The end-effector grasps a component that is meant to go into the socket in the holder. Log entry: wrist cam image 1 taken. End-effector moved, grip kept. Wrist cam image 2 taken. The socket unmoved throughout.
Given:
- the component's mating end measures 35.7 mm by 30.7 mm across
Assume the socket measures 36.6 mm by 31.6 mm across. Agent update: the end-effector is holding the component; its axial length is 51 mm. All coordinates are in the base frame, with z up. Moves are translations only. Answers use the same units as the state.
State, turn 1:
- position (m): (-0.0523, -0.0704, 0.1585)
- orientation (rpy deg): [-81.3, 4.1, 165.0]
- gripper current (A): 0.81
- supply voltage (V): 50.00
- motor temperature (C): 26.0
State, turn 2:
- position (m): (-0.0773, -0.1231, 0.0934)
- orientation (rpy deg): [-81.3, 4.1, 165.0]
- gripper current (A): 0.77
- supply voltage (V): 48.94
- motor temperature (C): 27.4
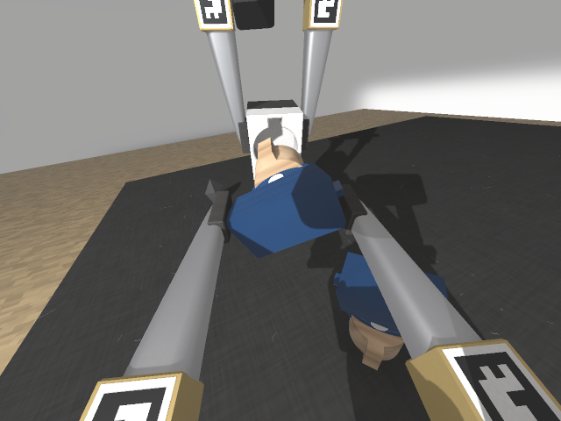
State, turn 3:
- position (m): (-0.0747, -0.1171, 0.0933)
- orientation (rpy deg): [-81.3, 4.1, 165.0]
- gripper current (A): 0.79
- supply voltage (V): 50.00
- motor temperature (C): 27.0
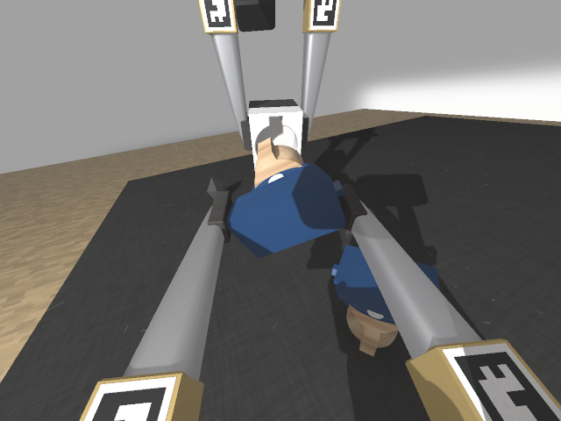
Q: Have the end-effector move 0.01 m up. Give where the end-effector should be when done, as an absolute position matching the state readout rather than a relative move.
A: (-0.0747, -0.1171, 0.1033)
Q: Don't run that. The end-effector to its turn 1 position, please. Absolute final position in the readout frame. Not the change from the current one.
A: (-0.0523, -0.0704, 0.1585)
